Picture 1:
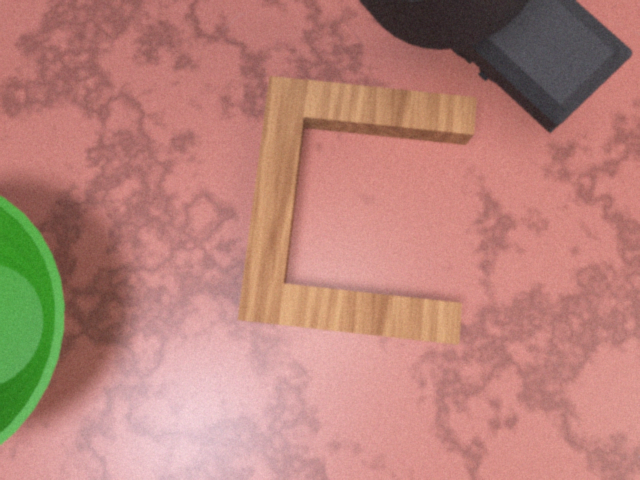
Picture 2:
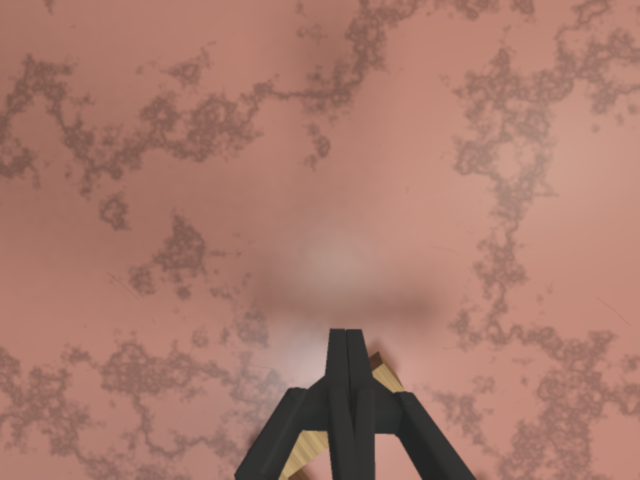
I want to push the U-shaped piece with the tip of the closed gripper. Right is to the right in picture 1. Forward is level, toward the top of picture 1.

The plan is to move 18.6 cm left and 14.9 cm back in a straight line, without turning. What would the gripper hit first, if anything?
The bowl
